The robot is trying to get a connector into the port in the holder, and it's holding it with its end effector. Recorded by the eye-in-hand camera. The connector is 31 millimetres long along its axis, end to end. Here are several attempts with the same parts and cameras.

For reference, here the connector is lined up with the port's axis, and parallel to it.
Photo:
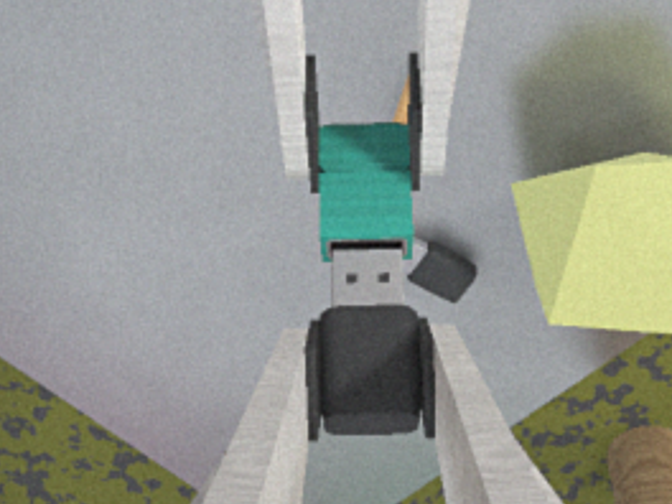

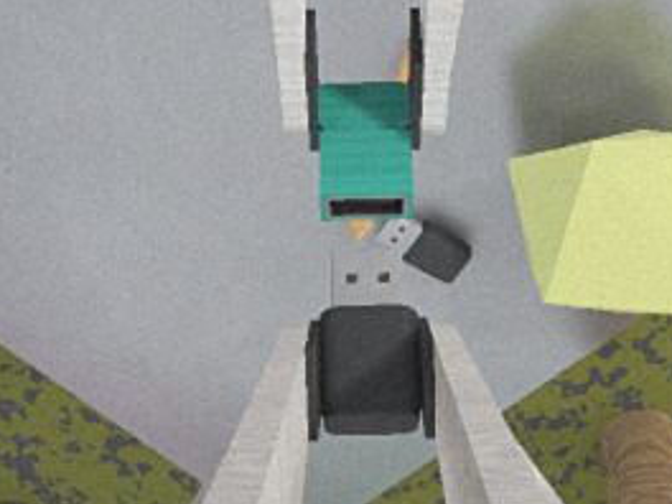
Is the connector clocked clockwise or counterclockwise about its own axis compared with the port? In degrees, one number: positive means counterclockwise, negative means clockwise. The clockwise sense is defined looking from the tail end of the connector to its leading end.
1

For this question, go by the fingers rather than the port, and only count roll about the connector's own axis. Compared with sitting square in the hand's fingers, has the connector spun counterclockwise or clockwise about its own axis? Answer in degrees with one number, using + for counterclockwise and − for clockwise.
0

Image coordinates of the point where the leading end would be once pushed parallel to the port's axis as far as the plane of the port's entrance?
(366, 222)

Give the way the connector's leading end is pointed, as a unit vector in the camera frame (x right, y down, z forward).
[-0.02, -0.89, 0.46]

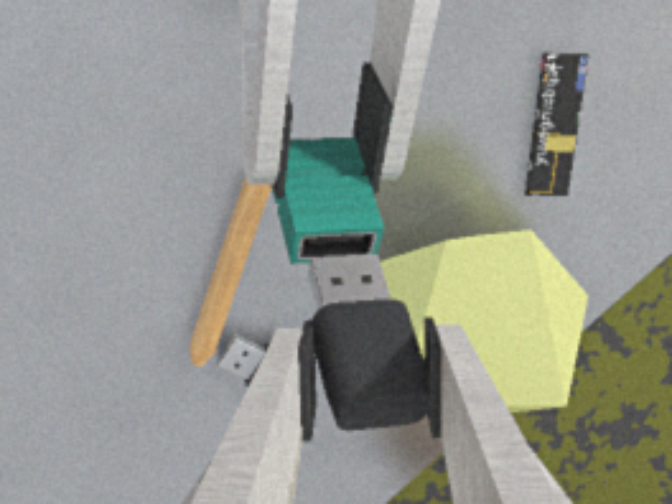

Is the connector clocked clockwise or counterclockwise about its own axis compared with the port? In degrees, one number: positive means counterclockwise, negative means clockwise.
0

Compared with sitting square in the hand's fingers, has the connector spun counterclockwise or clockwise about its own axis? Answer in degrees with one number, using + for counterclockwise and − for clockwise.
-11

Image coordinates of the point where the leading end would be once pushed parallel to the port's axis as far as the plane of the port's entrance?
(337, 246)

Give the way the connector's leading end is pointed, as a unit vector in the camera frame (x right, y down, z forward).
[-0.23, -0.78, 0.59]

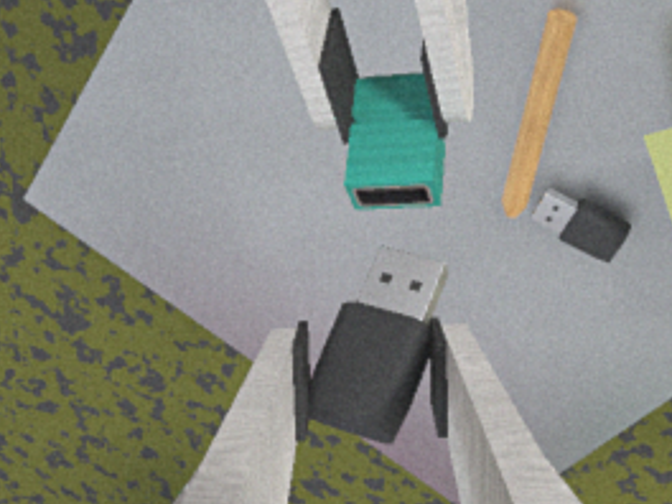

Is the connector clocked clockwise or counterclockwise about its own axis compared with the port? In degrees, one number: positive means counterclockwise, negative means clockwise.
-2

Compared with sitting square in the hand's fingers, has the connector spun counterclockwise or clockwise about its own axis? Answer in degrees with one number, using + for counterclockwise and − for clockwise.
12

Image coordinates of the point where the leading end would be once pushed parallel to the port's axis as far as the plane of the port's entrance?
(420, 192)

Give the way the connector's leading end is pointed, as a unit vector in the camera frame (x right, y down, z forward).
[0.36, -0.87, 0.34]

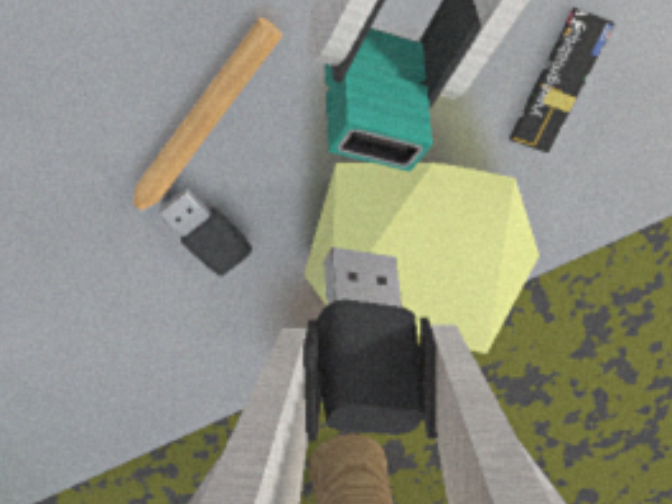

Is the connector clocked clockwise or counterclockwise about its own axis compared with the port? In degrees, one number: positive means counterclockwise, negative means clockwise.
4

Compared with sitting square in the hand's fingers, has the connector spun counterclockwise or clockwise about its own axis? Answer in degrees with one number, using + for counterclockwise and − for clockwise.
-22

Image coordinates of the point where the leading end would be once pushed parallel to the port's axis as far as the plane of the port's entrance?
(356, 187)

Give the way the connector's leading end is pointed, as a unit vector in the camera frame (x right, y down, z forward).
[-0.08, -0.85, 0.52]

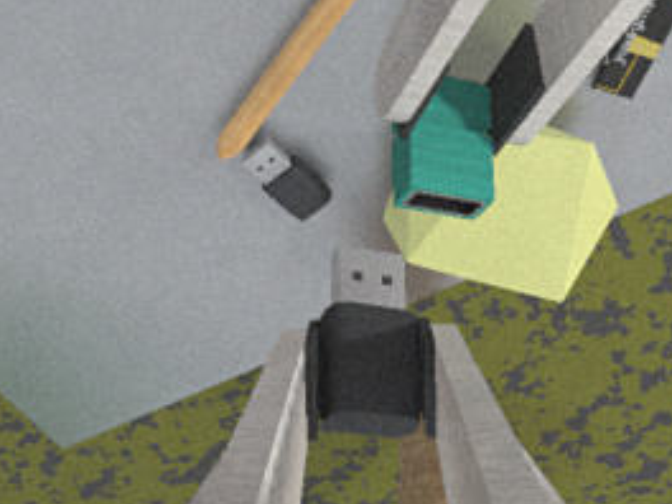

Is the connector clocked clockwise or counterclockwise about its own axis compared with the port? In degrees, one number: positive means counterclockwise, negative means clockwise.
1

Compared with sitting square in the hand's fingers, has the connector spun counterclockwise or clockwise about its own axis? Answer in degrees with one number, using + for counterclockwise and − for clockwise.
-21

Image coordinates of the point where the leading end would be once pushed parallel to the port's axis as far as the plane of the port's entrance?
(366, 203)

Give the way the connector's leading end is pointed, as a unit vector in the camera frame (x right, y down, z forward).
[-0.02, -0.89, 0.46]

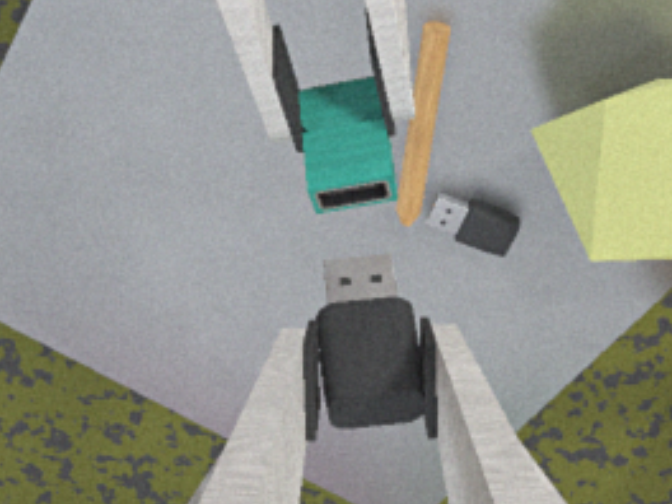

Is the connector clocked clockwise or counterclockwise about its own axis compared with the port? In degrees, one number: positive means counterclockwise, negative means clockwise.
-9

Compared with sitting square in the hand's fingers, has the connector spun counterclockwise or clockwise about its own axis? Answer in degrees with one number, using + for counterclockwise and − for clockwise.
1

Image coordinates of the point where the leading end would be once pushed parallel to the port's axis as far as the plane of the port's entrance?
(349, 183)

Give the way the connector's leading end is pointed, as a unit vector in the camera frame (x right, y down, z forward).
[-0.10, -0.76, 0.64]

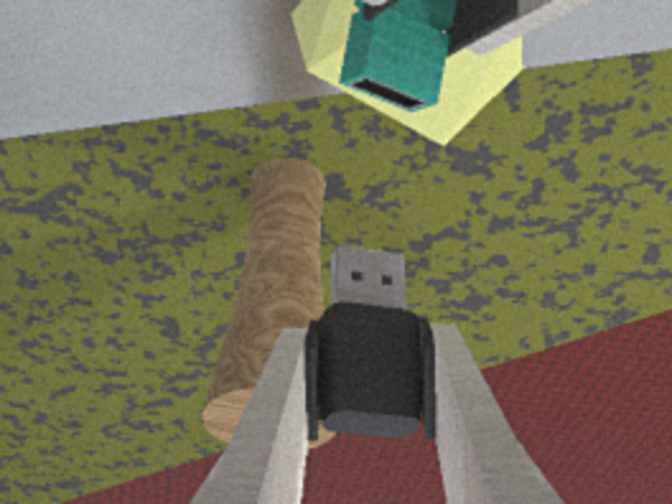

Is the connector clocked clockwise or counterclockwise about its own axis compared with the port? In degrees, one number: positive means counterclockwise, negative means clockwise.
17

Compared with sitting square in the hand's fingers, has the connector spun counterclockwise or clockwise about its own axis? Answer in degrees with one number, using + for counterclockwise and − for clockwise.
-18

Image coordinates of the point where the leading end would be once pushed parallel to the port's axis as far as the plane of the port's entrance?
(397, 94)

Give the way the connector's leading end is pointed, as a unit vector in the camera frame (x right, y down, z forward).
[-0.02, -0.89, 0.46]
